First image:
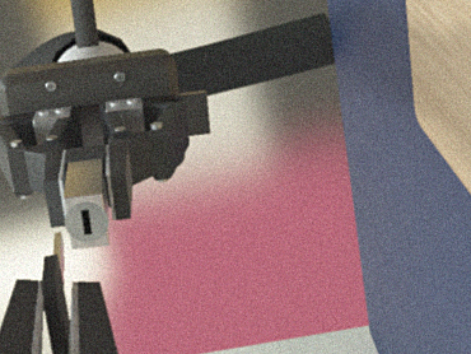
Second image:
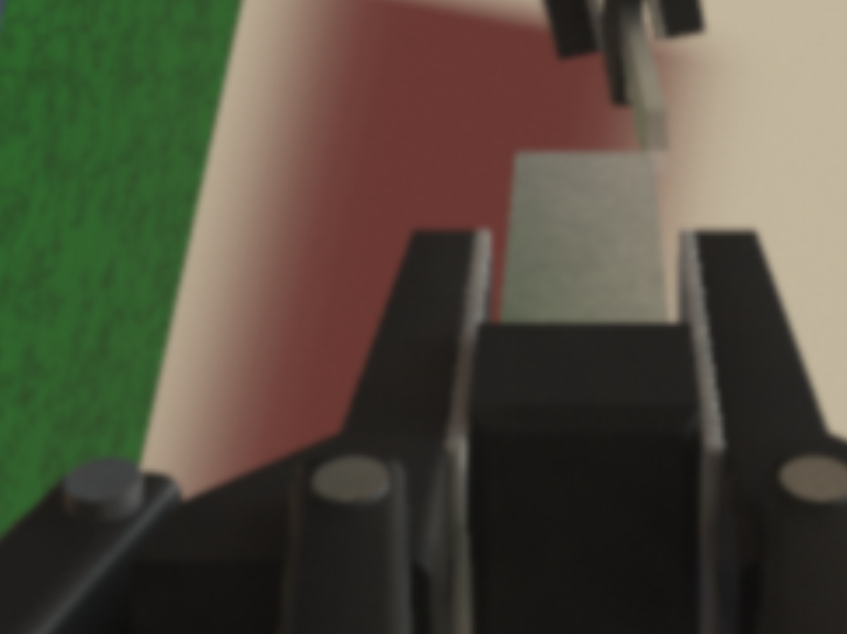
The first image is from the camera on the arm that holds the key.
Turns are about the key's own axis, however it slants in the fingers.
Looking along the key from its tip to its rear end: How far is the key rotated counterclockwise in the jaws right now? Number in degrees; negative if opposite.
-11.4
